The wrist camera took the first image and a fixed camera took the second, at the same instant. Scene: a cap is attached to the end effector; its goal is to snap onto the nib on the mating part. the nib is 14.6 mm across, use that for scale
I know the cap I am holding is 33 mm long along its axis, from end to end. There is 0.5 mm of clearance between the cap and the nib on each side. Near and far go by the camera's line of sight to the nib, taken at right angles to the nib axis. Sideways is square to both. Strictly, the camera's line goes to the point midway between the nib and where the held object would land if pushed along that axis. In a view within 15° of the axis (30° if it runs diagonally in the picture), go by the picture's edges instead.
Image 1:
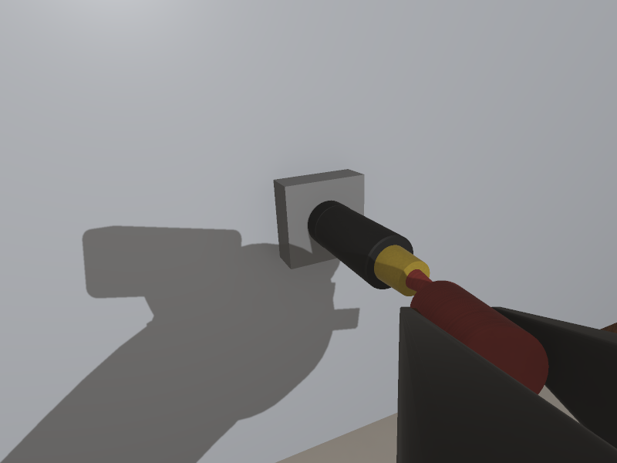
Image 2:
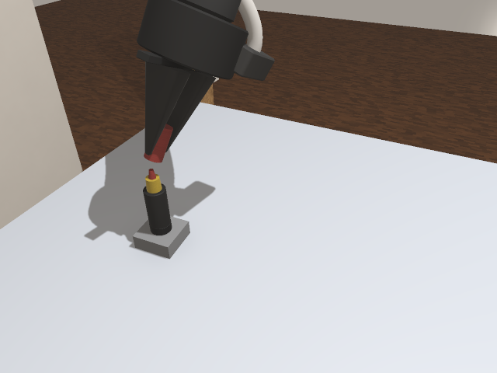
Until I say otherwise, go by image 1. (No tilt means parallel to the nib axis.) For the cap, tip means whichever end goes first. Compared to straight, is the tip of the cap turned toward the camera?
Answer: No

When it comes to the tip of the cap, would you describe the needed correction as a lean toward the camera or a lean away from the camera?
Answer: Toward

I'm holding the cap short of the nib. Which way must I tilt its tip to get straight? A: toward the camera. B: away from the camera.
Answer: A

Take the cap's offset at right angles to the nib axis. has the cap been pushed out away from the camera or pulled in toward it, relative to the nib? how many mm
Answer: pulled in toward the camera, 4.3 mm

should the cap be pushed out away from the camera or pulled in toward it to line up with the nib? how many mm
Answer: pushed out away from the camera, 4.3 mm

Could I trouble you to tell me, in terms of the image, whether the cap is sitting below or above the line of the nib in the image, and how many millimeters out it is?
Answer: Below, 3.5 mm

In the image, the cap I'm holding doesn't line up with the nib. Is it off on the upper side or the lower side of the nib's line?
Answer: lower
